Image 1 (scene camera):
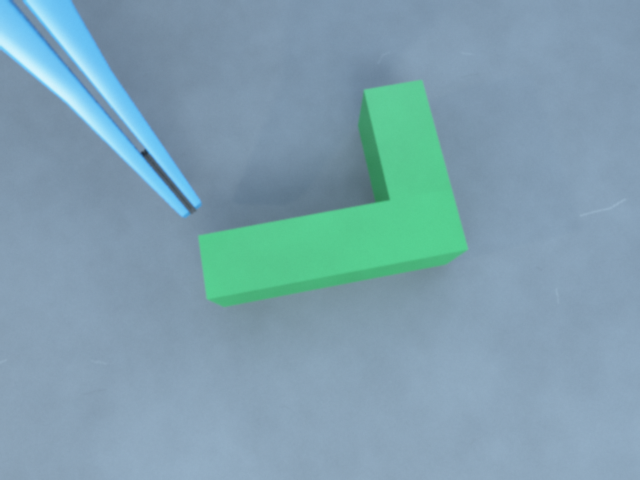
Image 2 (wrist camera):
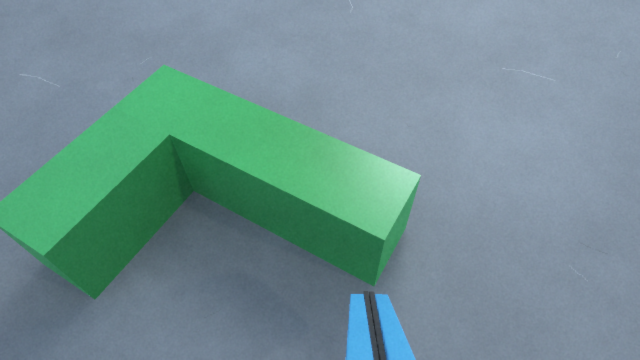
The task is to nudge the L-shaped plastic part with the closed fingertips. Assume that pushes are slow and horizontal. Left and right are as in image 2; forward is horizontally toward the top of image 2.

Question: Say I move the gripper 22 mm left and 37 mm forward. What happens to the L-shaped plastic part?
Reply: It slides, and turns counterclockwise by about 10° (seen from above).

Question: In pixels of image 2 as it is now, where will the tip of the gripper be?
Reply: [286, 196]

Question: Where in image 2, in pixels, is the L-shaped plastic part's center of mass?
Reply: [212, 179]

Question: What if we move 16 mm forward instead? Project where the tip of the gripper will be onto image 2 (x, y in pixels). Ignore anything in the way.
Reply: [363, 258]

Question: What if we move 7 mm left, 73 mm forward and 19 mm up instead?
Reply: [333, 65]
